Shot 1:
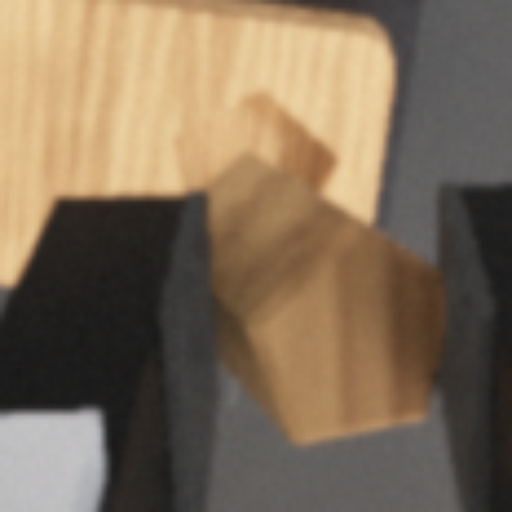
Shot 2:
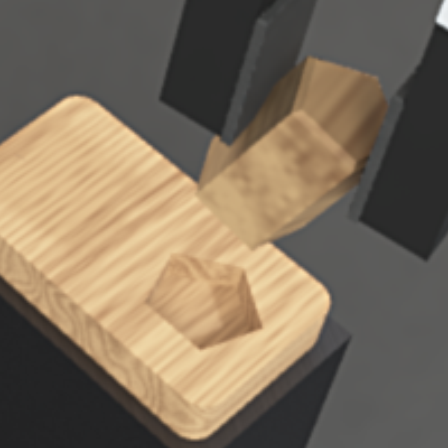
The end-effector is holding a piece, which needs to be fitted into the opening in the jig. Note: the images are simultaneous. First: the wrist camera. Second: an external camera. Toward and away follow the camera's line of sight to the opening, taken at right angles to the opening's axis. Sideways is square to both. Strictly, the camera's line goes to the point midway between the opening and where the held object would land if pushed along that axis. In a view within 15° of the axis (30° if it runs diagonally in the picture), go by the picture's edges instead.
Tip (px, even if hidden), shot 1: (248, 247)
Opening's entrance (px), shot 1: (253, 174)
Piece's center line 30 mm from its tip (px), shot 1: (343, 326)
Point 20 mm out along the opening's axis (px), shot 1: (247, 225)
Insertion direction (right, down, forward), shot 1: [-0.04, -0.36, 0.93]
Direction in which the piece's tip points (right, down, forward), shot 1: [-0.38, -0.26, 0.89]
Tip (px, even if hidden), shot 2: (244, 196)
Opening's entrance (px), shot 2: (204, 299)
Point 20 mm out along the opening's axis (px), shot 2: (224, 238)
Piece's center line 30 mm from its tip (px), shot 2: (334, 122)
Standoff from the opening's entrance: 31.9 mm
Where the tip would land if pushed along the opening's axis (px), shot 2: (211, 296)
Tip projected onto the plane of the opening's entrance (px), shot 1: (257, 162)
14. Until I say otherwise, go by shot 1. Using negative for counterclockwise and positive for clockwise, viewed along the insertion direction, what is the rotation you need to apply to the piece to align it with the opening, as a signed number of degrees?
+9.2°
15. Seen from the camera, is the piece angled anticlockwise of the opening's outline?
Yes
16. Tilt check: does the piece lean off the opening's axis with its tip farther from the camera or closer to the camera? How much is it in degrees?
Farther, 7.4 degrees
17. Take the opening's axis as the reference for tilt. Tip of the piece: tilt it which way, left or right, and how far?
19.6° to the right
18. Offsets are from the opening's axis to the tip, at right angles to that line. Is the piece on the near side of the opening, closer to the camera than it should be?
Yes
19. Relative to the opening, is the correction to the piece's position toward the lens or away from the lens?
Away from the lens
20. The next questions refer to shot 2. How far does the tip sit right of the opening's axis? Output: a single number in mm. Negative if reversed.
1.1
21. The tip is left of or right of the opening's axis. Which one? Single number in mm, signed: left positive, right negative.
-1.1
